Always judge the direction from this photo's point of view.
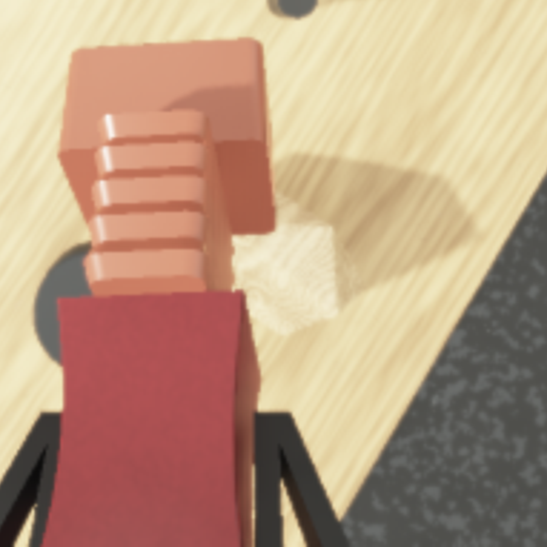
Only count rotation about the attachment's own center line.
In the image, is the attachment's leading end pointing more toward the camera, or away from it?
Away
